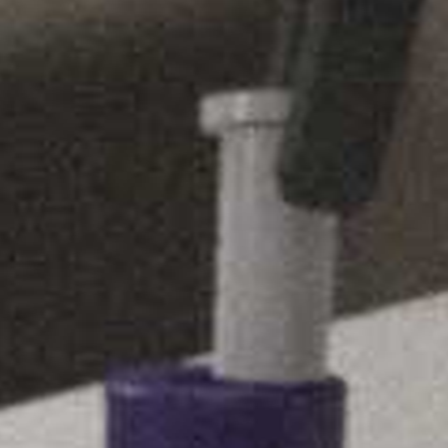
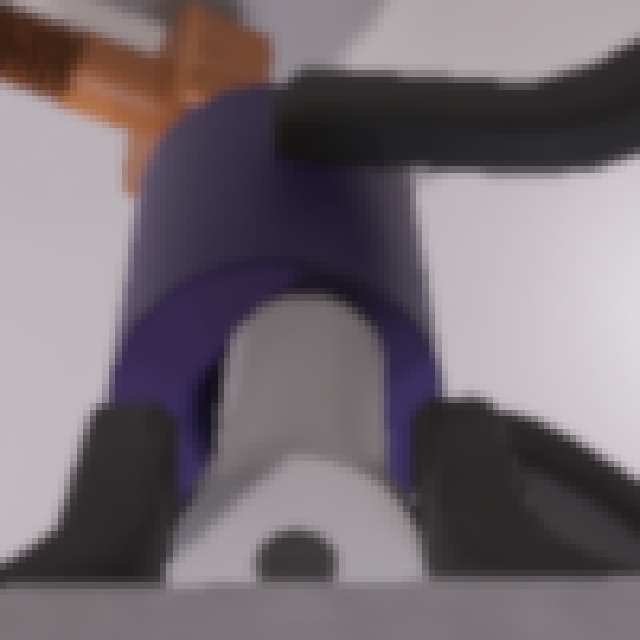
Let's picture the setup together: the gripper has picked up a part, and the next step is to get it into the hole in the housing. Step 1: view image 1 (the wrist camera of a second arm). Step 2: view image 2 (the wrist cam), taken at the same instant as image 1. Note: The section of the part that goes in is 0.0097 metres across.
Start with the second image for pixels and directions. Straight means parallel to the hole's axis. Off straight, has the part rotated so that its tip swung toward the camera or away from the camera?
Away from the camera
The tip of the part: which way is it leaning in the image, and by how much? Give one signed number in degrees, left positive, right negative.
-2.0°
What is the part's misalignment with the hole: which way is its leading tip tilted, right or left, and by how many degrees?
Right, 2.0 degrees
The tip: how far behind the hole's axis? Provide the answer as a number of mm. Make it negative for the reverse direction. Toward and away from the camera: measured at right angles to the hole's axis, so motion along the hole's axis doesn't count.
-4
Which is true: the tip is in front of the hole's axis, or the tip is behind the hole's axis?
In front
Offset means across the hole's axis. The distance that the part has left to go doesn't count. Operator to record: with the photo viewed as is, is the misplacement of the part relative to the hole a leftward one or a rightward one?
Rightward
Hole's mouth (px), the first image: [225, 377]
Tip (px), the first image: [270, 375]
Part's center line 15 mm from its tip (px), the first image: [278, 196]
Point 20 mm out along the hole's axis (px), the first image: [228, 137]
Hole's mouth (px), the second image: [276, 414]
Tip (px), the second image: [305, 366]
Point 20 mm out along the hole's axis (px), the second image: [276, 604]
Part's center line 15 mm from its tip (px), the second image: [300, 493]
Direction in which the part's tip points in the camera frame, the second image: [0.02, -0.51, 0.86]
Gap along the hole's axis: 0 mm
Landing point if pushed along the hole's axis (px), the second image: [305, 363]
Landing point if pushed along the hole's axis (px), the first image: [270, 380]
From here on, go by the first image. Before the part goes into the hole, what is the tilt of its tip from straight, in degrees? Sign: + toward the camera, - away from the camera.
+2.2°
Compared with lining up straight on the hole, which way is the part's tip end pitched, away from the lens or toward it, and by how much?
Toward the lens, 2.2°
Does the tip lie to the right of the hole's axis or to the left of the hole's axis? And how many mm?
4 mm right
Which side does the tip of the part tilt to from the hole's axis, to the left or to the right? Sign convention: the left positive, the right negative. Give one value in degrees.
1.4
